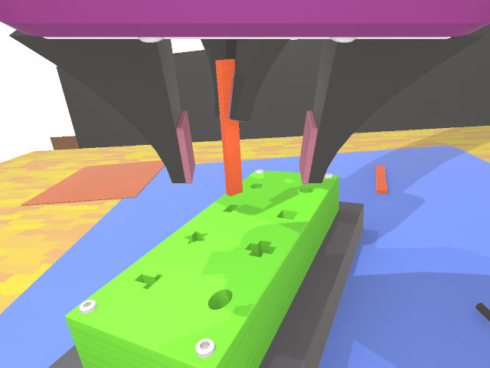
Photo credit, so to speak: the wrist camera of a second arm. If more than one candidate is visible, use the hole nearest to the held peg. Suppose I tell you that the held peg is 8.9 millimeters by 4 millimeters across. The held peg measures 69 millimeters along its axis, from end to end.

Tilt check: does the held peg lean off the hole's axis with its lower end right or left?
Left
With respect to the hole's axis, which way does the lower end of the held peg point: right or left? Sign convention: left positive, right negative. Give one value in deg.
2
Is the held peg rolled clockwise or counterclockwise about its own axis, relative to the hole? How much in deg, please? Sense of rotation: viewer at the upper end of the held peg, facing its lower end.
Hard to tell from this view: somewhere between 35° clockwise and 6° clockwise. I'd look again from closer, or from another side.
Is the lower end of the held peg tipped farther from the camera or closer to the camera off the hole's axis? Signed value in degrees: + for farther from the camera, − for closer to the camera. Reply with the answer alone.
1
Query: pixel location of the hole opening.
(230, 207)
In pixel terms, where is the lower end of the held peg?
(234, 193)
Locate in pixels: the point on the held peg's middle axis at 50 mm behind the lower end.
(228, 100)
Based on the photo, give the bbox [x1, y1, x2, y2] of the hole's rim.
[222, 203, 239, 212]
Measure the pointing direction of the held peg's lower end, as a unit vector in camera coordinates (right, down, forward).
[0.05, 0.93, 0.37]
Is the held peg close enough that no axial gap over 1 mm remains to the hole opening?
No
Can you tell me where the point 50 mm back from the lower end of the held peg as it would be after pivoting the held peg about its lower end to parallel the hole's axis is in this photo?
(223, 100)
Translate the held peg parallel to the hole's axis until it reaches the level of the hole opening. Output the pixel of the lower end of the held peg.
(236, 206)
